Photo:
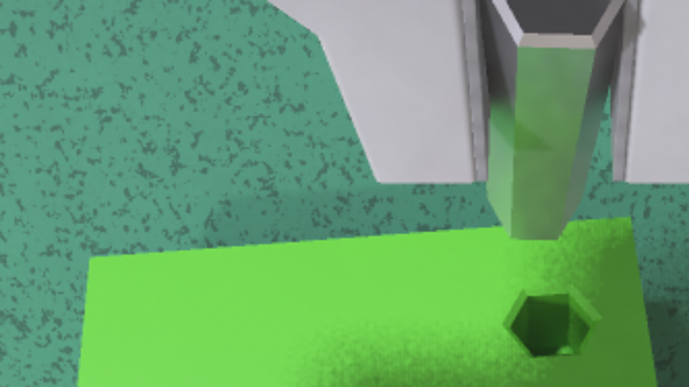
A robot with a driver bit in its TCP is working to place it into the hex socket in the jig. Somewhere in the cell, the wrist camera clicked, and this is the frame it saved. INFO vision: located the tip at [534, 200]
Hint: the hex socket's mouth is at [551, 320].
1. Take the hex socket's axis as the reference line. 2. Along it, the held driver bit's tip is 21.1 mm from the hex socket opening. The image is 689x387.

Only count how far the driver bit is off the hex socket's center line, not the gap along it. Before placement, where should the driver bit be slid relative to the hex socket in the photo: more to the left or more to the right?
It should be slid more to the right.
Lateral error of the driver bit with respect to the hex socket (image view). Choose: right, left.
Left
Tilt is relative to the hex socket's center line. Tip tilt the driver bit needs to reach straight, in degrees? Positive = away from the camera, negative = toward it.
-26°
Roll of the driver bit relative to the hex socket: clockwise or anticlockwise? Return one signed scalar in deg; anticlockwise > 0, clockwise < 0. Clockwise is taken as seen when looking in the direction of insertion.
-5
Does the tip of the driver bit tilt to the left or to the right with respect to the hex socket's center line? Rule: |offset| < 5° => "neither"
neither
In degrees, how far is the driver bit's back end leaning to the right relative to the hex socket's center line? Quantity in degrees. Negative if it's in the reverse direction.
2
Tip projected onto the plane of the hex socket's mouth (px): [537, 322]
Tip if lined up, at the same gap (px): [551, 198]
